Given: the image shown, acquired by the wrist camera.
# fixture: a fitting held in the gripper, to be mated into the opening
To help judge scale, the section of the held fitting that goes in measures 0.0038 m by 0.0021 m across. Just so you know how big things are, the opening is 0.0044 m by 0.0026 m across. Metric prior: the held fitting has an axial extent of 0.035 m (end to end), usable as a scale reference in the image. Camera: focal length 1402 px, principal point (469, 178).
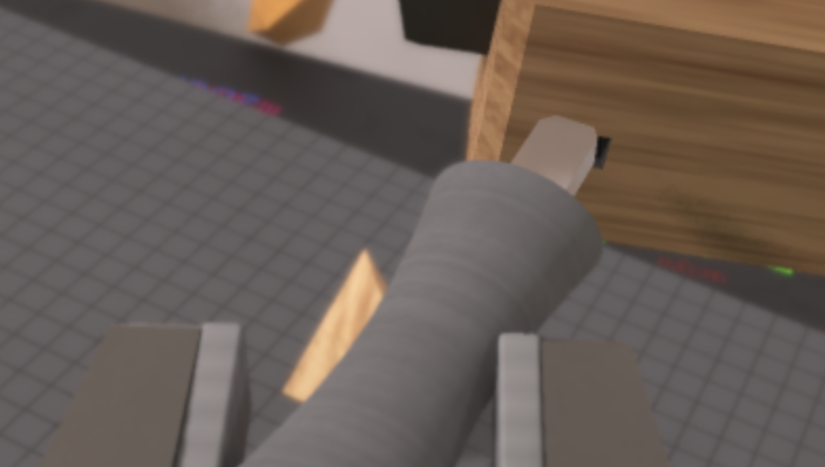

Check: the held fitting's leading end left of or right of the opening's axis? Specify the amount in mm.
0.0 mm
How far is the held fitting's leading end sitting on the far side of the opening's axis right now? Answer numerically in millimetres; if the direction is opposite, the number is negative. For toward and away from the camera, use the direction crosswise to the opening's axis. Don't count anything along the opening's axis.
-3.9
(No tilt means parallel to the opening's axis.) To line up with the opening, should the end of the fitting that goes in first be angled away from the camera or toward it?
toward
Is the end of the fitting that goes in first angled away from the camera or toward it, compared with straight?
away
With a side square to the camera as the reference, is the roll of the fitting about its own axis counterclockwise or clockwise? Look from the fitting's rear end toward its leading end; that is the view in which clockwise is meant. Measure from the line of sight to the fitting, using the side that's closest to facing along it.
counterclockwise
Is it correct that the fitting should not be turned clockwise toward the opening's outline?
No
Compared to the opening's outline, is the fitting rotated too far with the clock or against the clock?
against
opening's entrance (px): (573, 148)
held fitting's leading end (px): (574, 129)
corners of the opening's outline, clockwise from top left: (544, 128), (609, 139), (601, 167), (536, 157)
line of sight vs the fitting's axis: 42 degrees
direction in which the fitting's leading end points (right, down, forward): [0.41, -0.59, 0.69]
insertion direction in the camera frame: [0.06, -0.68, 0.73]
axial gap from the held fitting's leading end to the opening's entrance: 2.7 mm
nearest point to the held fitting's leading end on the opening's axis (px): (572, 175)
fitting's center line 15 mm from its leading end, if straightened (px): (571, 307)
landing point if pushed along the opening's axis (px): (574, 102)
